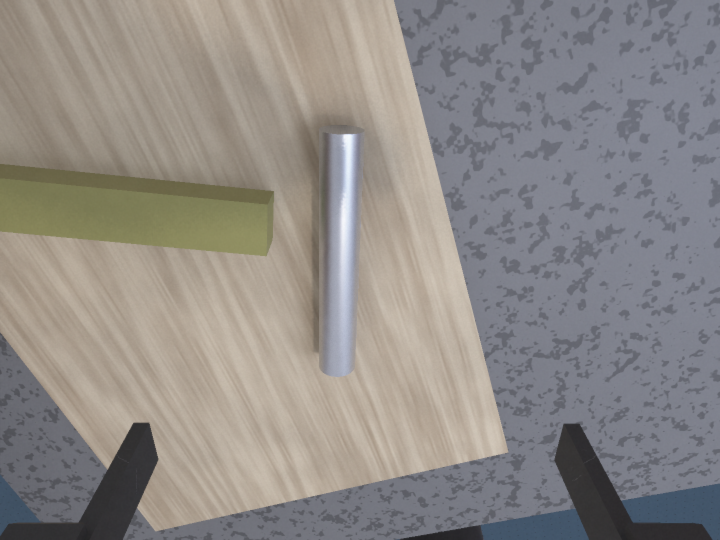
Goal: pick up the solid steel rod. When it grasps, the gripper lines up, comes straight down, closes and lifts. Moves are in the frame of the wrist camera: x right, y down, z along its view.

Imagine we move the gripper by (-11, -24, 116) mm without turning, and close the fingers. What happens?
It's held firmly, and lifts cleanly.

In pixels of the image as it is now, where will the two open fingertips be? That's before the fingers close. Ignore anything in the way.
(233, 303) and (437, 303)

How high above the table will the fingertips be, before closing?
6 mm

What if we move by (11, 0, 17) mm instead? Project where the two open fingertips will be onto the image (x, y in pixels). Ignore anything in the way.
(223, 417) and (573, 417)

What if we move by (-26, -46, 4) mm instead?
(58, 247) and (446, 248)

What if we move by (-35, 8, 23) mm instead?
(65, 439) and (402, 440)

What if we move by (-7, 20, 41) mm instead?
(184, 458) and (483, 458)

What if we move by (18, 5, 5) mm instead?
(234, 450) and (621, 451)

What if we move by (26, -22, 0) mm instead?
(262, 345) and (664, 346)
